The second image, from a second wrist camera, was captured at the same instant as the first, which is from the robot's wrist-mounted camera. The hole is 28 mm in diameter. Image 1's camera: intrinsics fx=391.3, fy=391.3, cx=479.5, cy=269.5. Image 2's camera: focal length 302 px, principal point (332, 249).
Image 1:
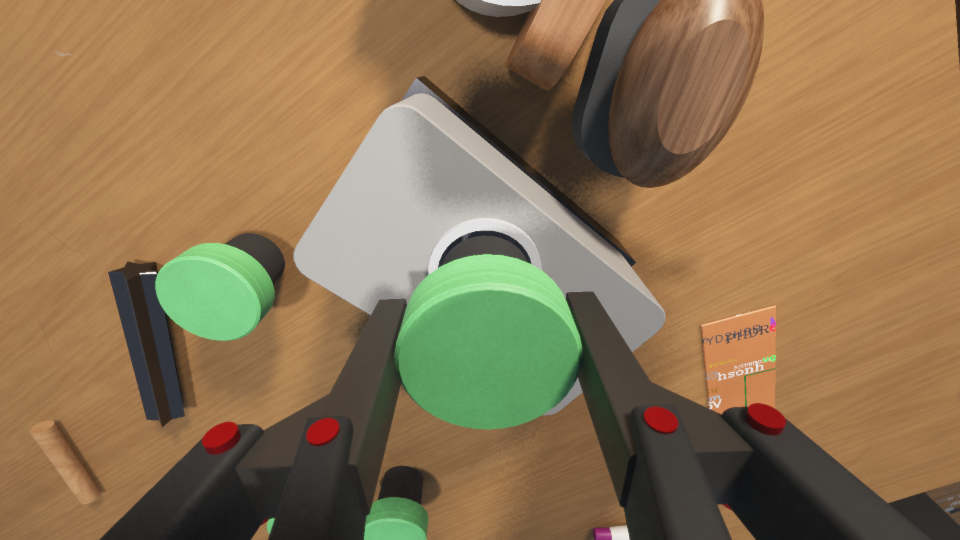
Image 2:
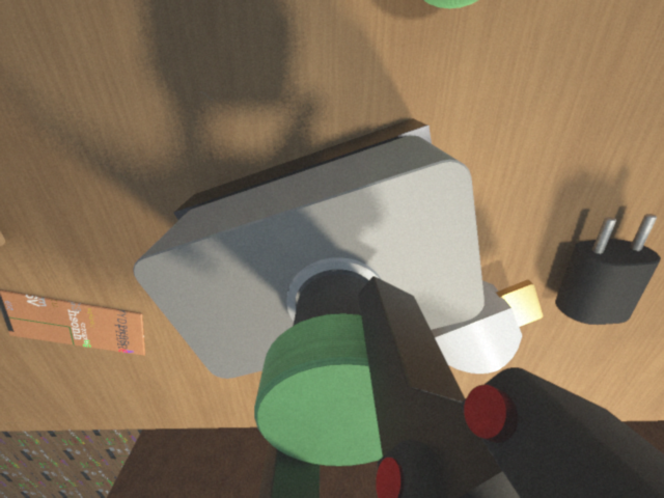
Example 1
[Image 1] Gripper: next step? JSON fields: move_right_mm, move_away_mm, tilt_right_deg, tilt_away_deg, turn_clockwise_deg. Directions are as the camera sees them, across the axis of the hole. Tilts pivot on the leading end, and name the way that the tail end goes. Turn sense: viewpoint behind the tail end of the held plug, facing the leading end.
{"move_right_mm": 0.0, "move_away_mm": -0.1, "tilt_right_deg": 0, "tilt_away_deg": 0, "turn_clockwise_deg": 0}
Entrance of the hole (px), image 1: (485, 274)
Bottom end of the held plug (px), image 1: (485, 277)
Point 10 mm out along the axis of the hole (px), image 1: (485, 292)
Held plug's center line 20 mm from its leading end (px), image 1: (486, 316)
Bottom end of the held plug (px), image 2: (337, 307)
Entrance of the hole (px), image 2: (337, 304)
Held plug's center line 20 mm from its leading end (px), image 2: (339, 355)
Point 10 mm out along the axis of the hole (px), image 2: (338, 325)
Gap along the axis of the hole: 0.15 cm
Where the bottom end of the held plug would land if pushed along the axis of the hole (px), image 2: (337, 304)
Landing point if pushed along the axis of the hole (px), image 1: (485, 274)
